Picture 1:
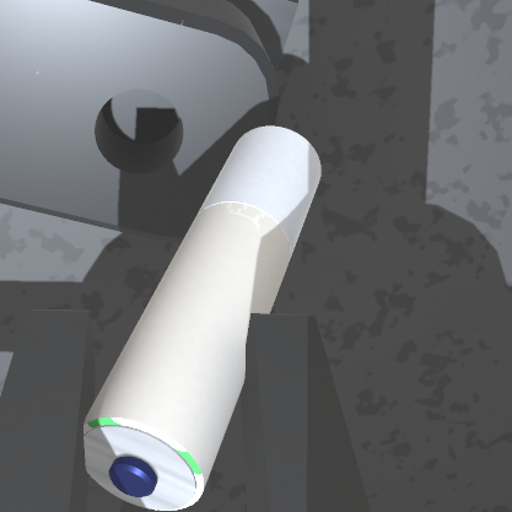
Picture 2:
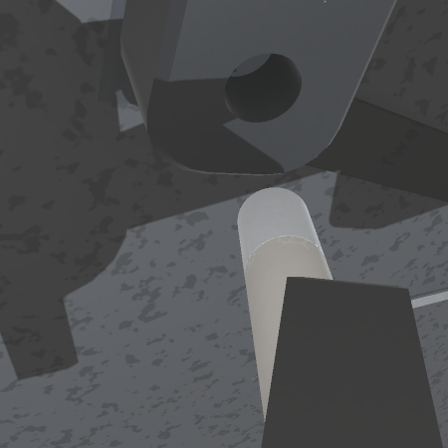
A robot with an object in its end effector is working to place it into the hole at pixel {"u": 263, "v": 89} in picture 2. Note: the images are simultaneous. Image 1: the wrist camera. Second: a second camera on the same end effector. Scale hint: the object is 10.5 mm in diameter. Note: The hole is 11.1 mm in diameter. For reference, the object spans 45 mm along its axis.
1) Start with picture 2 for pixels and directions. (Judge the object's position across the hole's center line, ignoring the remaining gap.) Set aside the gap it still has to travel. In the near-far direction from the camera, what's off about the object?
It's too far from the camera.
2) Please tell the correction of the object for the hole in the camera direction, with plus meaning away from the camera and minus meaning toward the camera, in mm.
-14.6 mm
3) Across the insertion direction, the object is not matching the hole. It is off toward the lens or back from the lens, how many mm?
Back from the lens, 14.6 mm.
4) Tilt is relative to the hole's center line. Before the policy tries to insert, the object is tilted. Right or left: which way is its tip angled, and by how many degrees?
Right, 4 degrees
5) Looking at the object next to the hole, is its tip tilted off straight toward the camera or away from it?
Its tip is tilted off away from the camera.
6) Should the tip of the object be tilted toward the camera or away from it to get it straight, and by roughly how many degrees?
Toward the camera, 23°
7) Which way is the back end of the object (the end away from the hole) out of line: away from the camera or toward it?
Toward it
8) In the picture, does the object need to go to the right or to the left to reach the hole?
It needs to go to the right.
